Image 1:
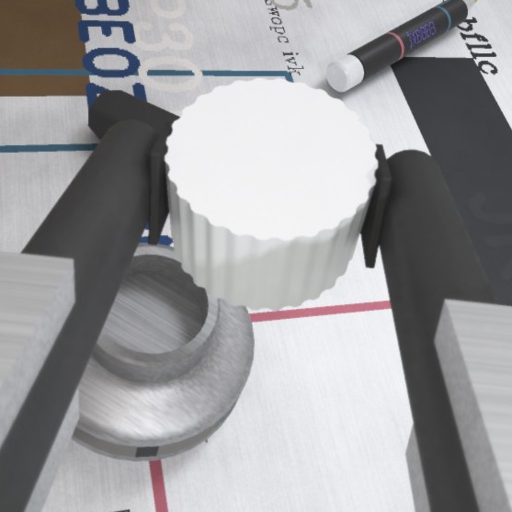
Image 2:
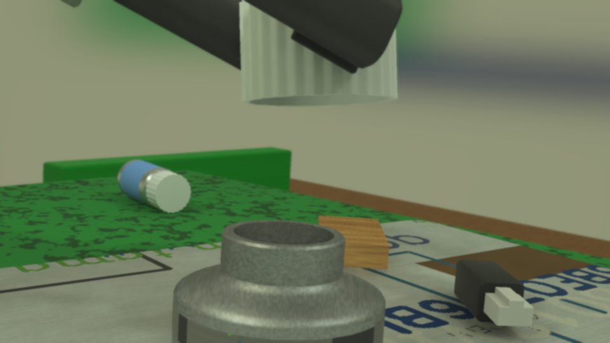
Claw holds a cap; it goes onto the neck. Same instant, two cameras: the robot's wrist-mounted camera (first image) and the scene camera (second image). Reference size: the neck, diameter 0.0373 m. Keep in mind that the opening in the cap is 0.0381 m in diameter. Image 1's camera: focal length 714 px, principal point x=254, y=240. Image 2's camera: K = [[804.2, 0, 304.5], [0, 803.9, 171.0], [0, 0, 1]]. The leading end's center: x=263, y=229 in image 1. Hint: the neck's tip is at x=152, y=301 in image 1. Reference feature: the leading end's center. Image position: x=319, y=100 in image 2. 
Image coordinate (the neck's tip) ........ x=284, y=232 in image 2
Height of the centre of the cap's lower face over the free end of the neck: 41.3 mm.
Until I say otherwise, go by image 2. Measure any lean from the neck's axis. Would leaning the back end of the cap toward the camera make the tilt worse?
No
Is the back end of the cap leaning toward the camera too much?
No
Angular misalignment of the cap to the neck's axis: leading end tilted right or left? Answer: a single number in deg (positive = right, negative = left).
5.1
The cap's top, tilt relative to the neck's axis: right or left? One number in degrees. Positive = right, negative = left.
-5.1
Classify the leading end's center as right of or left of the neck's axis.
right
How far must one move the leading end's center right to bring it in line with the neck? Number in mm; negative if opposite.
-8
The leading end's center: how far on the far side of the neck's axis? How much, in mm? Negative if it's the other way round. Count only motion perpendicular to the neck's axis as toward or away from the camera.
-20
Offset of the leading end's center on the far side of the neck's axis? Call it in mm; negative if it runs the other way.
-20
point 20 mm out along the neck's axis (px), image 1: x=159, y=261
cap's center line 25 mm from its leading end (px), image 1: x=271, y=156
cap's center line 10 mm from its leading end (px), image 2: x=318, y=63
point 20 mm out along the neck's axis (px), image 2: x=288, y=166
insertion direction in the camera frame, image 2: [-0.06, 0.99, 0.14]
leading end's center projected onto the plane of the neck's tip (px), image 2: x=309, y=250
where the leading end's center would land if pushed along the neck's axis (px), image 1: x=230, y=317
